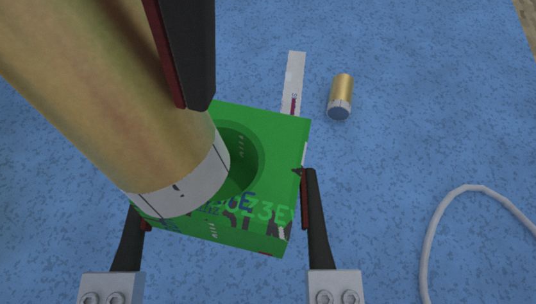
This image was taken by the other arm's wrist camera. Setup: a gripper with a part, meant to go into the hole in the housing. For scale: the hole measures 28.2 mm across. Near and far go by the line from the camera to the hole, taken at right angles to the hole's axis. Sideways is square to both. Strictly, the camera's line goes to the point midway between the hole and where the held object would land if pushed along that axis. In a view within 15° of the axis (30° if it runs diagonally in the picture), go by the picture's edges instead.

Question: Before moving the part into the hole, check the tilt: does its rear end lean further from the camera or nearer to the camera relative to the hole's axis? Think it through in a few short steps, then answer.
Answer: Tip at [183, 174]
30 mm back along its center line: [111, 76]
If it were straight, that would be at [149, 92]
The difference has a component of 31.5 px further from the camera
At about 3.87 px/mm, that's 31.5 / 3.87 = 8.1 mm
Its rear end leans asin(8.1 / 30) = 16° that way, so its tip points nearer to the camera
So: further
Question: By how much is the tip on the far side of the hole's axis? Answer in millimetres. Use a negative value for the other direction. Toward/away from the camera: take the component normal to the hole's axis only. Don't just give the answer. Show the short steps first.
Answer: Tip at [183, 174], hole at [215, 158]
Gap along the axis ≈ 13.9 mm
Pushed straight in, it lands at [192, 196]
Its miss has a component of 29.7 px nearer to the camera
Scale that way ≈ 2.82 px/mm
Offset = 29.7 / 2.82 = 10.5 mm
So: -10.5
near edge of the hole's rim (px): [227, 196]
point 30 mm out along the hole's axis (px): [202, 92]
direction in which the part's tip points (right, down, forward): [0.25, 0.67, 0.70]
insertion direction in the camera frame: [-0.04, 0.54, 0.84]
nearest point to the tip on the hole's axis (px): [210, 132]
